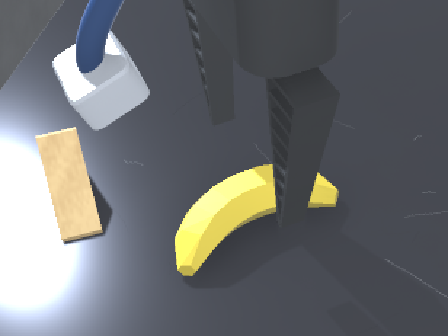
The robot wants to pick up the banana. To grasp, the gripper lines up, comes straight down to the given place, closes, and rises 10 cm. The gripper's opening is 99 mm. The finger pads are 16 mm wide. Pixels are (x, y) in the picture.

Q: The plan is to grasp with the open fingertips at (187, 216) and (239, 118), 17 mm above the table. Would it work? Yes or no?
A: No
